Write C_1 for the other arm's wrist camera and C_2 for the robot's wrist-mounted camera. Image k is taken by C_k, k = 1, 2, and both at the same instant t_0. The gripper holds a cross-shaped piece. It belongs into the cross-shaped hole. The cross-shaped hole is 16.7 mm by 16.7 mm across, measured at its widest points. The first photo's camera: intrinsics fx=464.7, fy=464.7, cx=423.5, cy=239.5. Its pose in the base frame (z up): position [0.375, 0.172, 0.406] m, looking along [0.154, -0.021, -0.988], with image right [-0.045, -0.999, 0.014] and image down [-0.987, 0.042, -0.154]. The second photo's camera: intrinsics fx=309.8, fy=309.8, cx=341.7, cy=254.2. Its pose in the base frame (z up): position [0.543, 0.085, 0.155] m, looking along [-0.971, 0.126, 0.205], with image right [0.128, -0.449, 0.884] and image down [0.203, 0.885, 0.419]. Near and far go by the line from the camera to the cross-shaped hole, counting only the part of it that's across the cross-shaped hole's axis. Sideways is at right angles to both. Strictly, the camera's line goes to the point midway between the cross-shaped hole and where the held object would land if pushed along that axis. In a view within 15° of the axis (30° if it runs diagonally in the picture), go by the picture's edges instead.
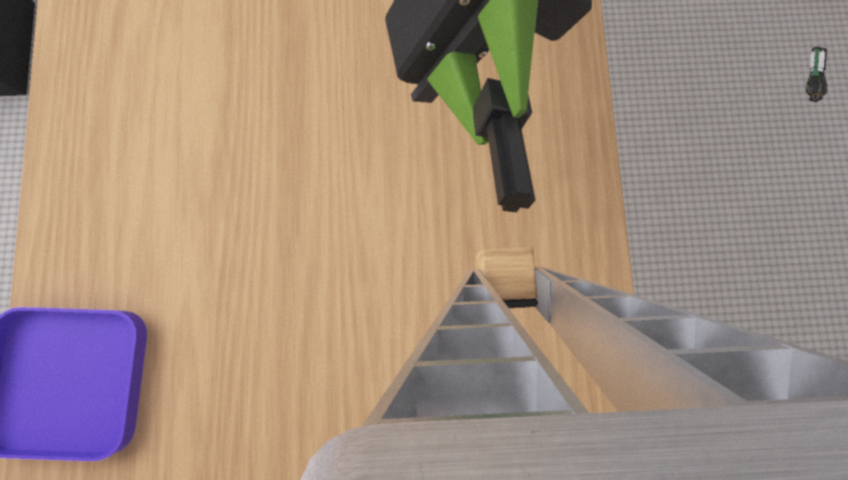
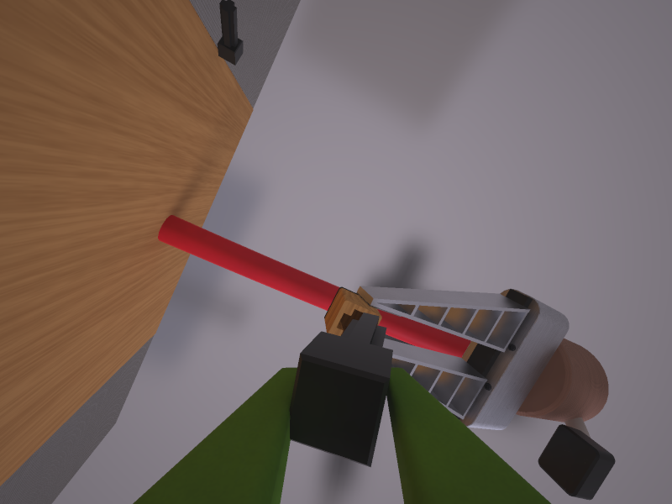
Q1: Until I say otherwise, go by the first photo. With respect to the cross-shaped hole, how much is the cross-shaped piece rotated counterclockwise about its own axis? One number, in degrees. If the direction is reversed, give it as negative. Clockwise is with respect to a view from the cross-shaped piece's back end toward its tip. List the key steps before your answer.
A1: Across its tip, its midline runs from x=500, y=200 to x=532, y=204
Matched to the cross-shaped hole, that would run from x=499, y=203 to x=533, y=202
So it's rolled about 16° counterclockwise
Answer: 16
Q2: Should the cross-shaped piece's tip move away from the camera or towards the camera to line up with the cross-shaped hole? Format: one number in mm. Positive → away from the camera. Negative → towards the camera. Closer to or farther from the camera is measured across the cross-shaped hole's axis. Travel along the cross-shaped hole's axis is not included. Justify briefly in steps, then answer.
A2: The first photo: tip at x=516, y=202, cross-shaped hole at x=502, y=252
The second photo: tip at x=368, y=331, cross-shaped hole at x=354, y=326
Let g be the gap along the axis, d the offset away from the first photo's camera, and s the offset to the right in the first photo
s ≈ 7.5 mm
In the first photo it looks 21.4 mm out along the axis: 0.99 g - 0.13 d = 21.4
In the second photo it looks 3.8 mm out along the axis: 0.44 g - 0.76 d - 0.47 s = 3.8
Solving: g = 22.0 mm, d = 3.1 mm
Answer: -3.1
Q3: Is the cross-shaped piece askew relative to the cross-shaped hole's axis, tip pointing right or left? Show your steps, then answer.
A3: Tip at x=516, y=202
50 mm back along its center line: x=502, y=119
If it were straight, that would be at x=508, y=96
The difference has a component of 7.3 px left
At about 2.14 px/mm, that's 7.3 / 2.14 = 3.4 mm
Its back end leans asin(3.4 / 50) = 4° that way, so its tip points right
Answer: right
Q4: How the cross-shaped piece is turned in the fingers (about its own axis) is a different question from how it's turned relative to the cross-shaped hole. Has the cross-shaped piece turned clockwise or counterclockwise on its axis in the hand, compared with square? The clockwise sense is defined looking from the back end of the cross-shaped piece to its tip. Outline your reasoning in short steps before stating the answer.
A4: Across its tip, its midline runs from x=500, y=200 to x=532, y=204
Square in the fingers, that would run from x=502, y=198 to x=530, y=206
So it's rolled about 11° clockwise
Answer: clockwise
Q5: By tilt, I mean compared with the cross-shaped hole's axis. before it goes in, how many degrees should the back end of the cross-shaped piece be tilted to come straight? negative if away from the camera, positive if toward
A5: +20°
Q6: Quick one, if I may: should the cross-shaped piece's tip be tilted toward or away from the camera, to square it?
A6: Away
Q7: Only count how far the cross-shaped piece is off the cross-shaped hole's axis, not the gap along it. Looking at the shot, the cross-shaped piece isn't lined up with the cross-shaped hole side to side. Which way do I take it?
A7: Left
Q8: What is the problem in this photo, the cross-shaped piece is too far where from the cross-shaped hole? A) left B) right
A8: B
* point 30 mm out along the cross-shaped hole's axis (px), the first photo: x=498, y=184
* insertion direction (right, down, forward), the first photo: [0.04, 0.99, -0.16]
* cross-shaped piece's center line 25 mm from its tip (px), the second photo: x=359, y=350
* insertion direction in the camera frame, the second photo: [-0.12, -0.20, 0.97]
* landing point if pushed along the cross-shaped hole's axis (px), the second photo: x=359, y=311
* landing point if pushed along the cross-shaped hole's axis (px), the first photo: x=520, y=251
